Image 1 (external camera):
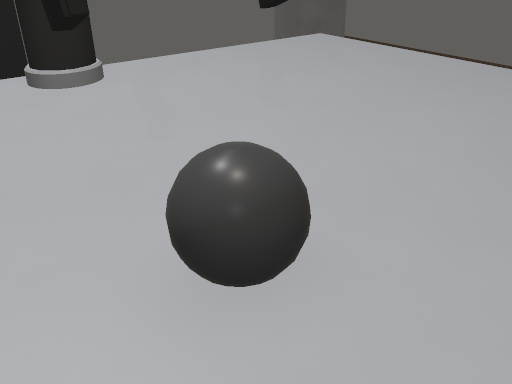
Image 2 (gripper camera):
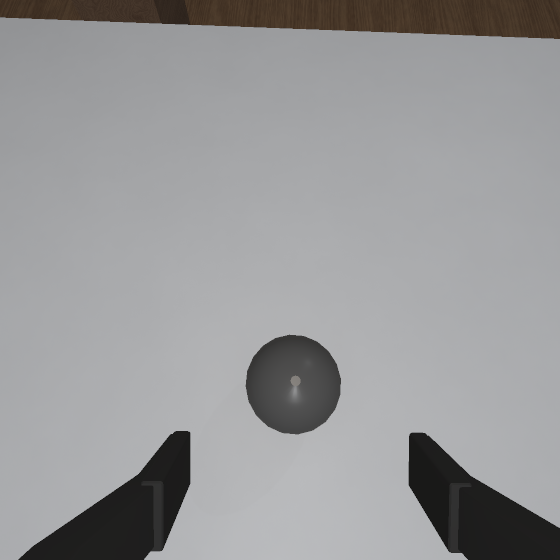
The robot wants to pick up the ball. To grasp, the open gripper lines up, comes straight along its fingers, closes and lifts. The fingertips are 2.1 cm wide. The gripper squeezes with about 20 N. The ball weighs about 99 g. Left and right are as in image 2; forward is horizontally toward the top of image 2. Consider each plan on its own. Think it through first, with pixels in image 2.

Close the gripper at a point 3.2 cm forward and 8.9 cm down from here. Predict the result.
Open fingertips: (224, 385) and (358, 386)
Their height above the table: 3.3 cm
Way in: clear.
The fingers overlap it by 3.5 cm from their tips.
Width at the pads: 6.7 cm
Once gripped, the pads press on it head-on.
Weight: about 99 g
Center of mass: (293, 382)
The pads can hold that.
Answer: It's held firmly, and lifts cleanly.

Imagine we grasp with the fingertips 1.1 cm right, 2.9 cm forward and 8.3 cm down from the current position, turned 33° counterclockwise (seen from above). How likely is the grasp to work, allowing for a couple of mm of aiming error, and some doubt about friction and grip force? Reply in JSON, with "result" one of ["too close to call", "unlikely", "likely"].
Open fingertips: (248, 431) and (362, 353)
Their height above the table: 3.9 cm
Way in: clear.
The fingers overlap it by 2.6 cm from their tips.
Width at the pads: 6.5 cm
Once gripped, the pads press on it about 10° from head-on.
Weight: about 99 g
Center of mass: (293, 382)
The pads can hold that.
Answer: {"result": "likely"}
